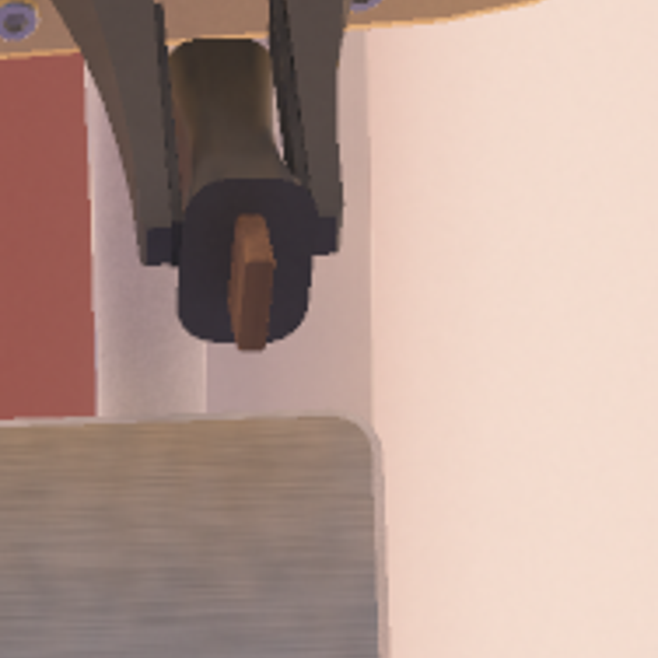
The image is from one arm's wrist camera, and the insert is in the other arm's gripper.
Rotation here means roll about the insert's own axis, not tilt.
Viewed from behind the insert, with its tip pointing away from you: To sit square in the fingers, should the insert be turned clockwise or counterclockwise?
Clockwise

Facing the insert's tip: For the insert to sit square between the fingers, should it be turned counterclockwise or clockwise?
Counterclockwise
